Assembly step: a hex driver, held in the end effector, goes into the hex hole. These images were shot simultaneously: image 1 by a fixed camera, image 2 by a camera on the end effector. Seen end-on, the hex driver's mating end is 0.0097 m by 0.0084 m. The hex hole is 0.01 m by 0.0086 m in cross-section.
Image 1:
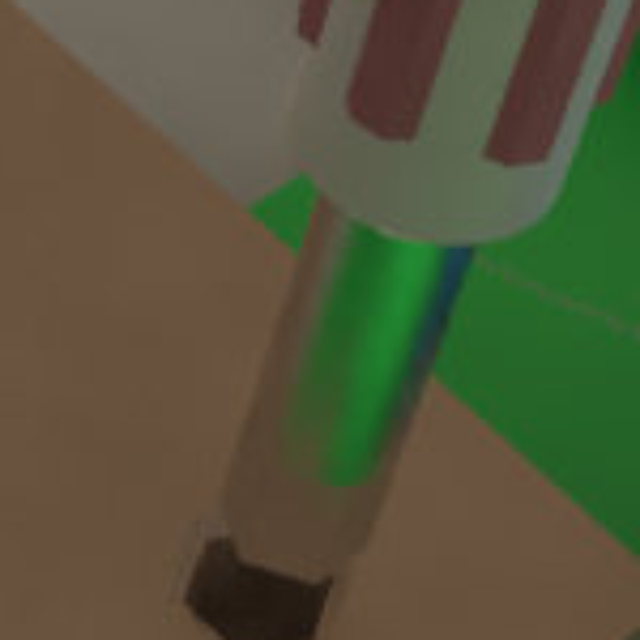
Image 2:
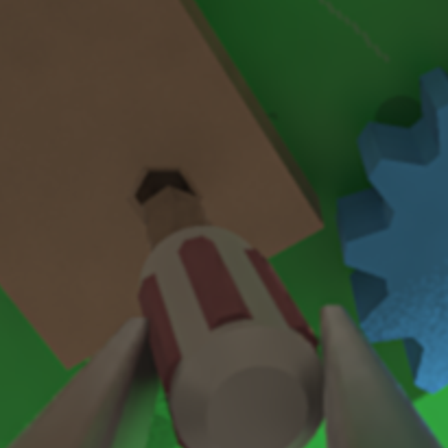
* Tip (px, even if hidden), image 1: [290, 530]
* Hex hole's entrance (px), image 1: [260, 580]
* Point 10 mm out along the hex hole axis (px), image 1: [272, 494]
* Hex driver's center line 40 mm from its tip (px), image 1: [448, 70]
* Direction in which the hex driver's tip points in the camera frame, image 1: [-0.17, 0.64, 0.75]
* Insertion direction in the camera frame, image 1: [-0.02, 0.54, 0.84]
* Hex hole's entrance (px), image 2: [164, 197]
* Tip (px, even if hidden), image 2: [171, 214]
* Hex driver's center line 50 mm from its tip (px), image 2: [220, 328]
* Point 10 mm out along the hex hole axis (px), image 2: [161, 221]
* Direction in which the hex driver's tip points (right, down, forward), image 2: [-0.26, -0.28, 0.92]
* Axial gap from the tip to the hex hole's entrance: 6.1 mm
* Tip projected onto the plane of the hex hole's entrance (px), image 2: [173, 199]
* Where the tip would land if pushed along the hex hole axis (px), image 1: [282, 582]
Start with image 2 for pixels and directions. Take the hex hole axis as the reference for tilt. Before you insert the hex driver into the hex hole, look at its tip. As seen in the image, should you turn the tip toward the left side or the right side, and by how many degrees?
The right side, 8.5 degrees
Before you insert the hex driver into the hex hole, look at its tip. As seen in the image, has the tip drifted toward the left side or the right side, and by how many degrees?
The left side, 8.5 degrees
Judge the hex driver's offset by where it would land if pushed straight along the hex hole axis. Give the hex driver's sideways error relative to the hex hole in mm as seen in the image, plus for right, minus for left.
+1.4 mm
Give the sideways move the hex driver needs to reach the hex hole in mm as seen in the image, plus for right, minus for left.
-1.4 mm
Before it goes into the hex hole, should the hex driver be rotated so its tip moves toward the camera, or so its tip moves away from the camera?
It should be rotated so its tip moves toward the camera.
